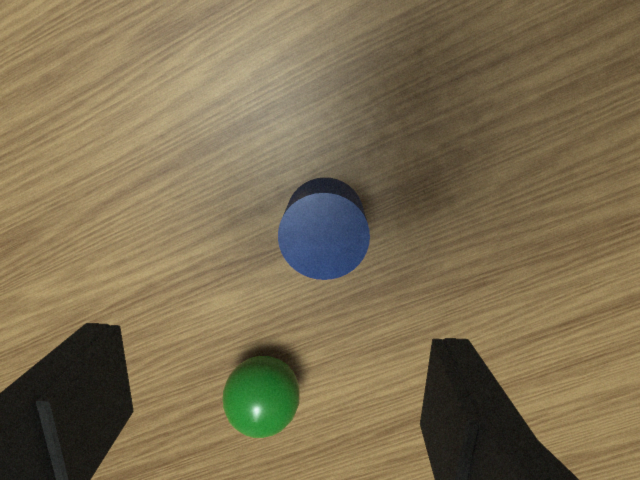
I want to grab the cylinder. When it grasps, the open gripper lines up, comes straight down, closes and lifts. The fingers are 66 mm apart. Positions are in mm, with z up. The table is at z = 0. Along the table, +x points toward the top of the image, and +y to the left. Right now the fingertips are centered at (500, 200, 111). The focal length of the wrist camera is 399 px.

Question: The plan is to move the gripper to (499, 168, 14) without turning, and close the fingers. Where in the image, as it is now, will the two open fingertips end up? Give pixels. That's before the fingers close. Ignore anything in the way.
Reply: (303, 236) and (449, 241)

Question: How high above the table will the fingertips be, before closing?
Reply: 14 mm

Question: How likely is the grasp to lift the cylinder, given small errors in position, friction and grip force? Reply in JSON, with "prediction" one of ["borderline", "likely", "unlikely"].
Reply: {"prediction": "unlikely"}

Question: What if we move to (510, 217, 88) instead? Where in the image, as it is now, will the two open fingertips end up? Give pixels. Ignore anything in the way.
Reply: (102, 284) and (345, 293)

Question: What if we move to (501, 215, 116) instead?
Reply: (46, 383) and (358, 397)

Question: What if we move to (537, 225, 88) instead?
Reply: (50, 187) and (315, 197)

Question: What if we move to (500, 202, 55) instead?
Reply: (199, 267) and (385, 275)

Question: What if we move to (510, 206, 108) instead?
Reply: (104, 324) and (400, 336)

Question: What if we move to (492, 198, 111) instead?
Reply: (141, 400) and (429, 413)
